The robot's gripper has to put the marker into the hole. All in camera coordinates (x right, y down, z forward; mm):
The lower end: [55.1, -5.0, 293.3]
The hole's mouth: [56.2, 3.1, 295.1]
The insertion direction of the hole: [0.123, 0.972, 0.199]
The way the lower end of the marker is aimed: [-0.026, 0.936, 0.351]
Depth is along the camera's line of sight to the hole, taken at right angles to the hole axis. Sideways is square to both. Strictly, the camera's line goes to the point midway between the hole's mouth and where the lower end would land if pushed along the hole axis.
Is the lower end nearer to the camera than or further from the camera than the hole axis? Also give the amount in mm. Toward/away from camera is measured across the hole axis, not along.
Nearer, 0.2 mm
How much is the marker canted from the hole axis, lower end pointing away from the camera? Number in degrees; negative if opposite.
8
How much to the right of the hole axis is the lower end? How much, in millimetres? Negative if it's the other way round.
-0.1
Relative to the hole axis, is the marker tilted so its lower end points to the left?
Yes
